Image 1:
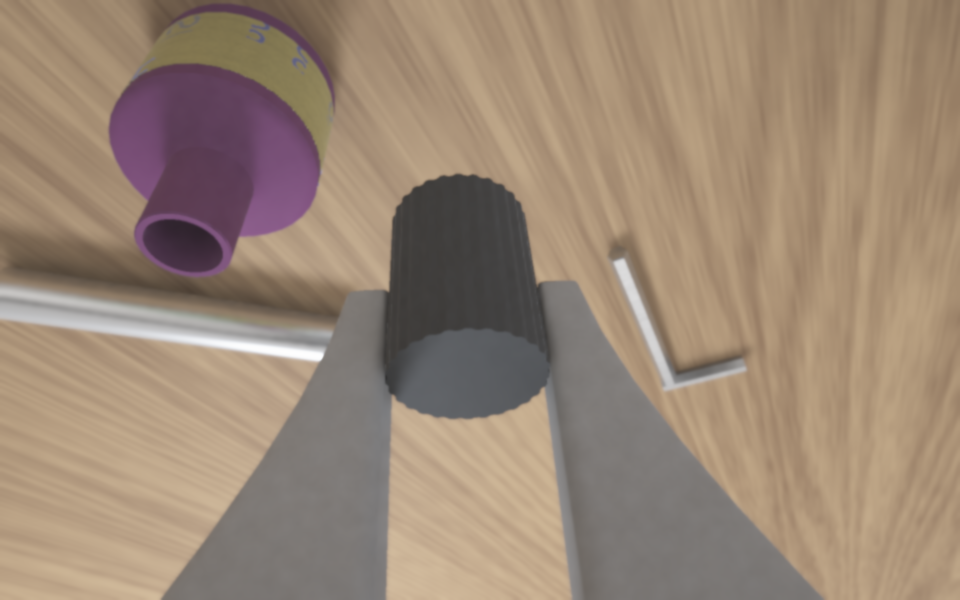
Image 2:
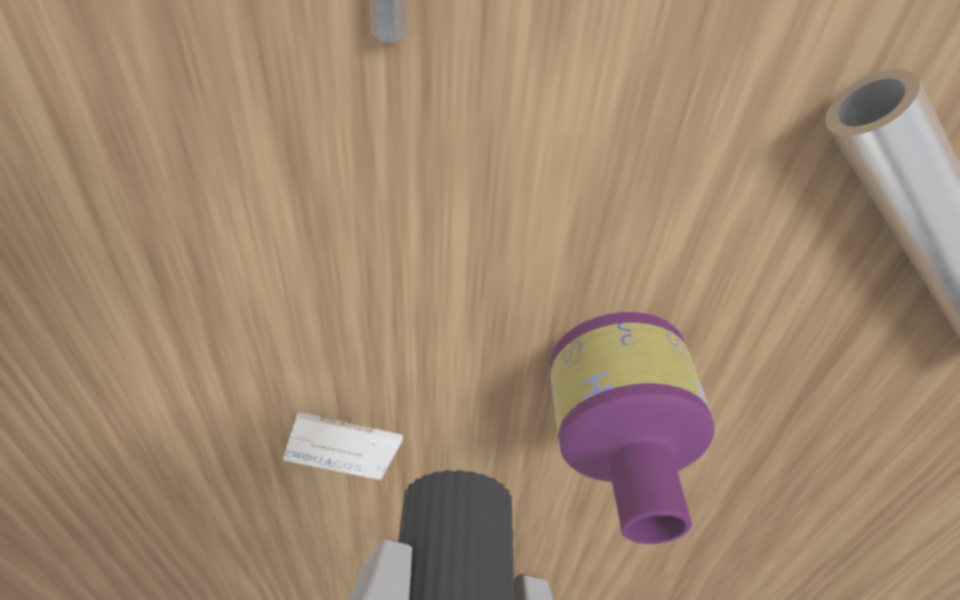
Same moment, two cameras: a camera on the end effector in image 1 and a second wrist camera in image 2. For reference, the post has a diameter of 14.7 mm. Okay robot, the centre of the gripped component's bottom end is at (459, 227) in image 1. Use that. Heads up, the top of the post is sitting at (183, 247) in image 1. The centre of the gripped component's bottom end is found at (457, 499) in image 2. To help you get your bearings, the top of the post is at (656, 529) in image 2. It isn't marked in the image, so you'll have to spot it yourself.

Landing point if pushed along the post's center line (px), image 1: (459, 216)
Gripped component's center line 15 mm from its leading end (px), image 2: (453, 581)
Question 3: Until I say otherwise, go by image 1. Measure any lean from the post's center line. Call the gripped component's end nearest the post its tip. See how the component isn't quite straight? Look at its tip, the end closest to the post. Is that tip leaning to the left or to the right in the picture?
Left
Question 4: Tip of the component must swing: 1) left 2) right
2
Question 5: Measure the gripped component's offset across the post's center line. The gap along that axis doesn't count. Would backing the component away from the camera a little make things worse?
No
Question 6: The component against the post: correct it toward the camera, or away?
away
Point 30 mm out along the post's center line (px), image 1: (114, 412)
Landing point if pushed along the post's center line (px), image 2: (458, 488)
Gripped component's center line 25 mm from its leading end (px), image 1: (467, 363)
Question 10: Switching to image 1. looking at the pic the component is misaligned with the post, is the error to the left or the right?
to the right
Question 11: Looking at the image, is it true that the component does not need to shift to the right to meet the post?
Yes
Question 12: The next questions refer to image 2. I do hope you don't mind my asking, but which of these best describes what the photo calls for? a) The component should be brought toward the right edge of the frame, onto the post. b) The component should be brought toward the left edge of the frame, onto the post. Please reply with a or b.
a
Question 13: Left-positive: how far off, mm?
38.2 mm
